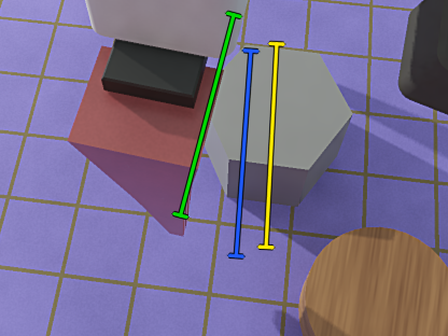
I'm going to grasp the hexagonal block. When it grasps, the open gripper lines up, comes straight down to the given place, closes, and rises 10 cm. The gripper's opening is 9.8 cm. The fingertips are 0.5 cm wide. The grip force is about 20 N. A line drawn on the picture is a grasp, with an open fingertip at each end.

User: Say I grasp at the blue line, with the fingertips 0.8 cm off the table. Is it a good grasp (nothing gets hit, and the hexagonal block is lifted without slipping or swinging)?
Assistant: Yes.
